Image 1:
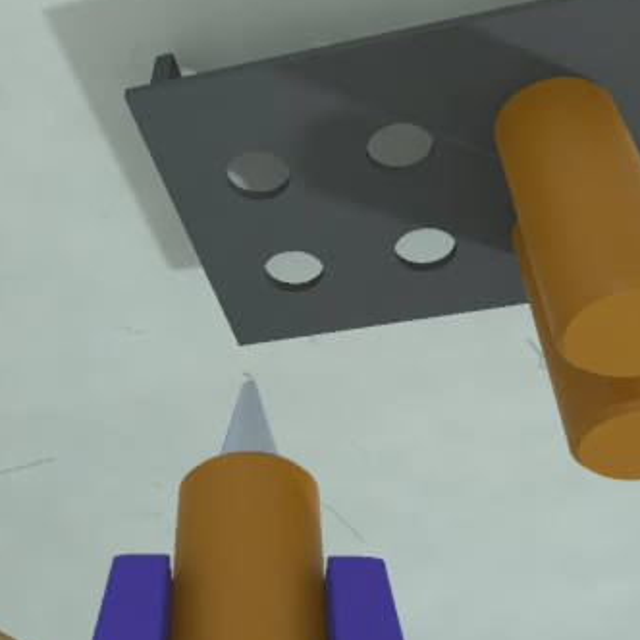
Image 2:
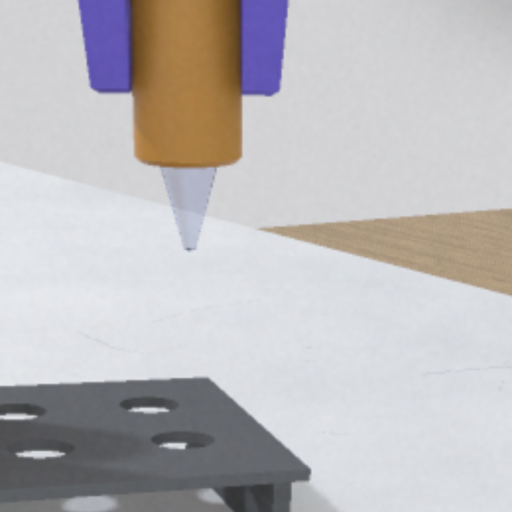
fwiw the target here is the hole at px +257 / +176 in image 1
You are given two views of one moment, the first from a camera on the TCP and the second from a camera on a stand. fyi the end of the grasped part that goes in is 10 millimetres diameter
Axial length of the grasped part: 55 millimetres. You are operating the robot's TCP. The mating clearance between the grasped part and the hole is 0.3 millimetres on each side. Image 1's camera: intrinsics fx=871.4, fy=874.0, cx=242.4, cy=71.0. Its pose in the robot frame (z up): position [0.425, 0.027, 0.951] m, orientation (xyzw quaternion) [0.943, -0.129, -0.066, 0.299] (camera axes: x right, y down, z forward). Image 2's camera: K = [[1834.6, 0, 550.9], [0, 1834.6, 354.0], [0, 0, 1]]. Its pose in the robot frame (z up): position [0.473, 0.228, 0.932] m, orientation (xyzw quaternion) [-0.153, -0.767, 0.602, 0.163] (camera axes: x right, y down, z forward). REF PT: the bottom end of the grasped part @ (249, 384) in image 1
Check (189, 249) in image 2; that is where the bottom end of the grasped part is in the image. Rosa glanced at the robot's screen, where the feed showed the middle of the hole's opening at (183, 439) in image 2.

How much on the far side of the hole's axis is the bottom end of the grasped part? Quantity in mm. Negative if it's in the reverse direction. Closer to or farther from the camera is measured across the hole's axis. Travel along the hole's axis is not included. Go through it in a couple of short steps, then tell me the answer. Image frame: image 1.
Image 1: tip at (249, 384), hole at (257, 176)
Image 2: tip at (189, 249), hole at (183, 439)
Let g be the gap along the axis, d the offset away from image 1's camera, and s the offset to the right in image 1
s ≈ 0.3 mm
In image 1 it looks 29.7 mm out along the axis: 0.67 g + 0.74 d = 29.7
In image 2 it looks 32.5 mm out along the axis: 0.96 g + 0.27 d + 0.01 s = 32.5
Solving: g = 30.3 mm, d = 12.7 mm
Answer: 12.7

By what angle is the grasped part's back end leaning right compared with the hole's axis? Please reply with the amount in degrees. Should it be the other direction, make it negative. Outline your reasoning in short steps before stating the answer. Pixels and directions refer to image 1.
Tip at (249, 384)
30 mm back along its center line: (248, 610)
If it were straight, that would be at (238, 611)
The difference has a component of 9.3 px right
At about 8.65 px/mm, that's 9.3 / 8.65 = 1.1 mm
Its back end leans asin(1.1 / 30) = 2° that way, so its tip points left
Answer: 2
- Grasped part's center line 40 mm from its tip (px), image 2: (186, 12)
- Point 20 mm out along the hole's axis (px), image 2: (185, 323)
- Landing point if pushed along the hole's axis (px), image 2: (185, 420)
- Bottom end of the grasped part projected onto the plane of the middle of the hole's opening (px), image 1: (256, 231)

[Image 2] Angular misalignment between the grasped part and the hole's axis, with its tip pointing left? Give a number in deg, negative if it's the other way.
-2

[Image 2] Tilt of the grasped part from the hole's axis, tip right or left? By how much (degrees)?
Right, 2°
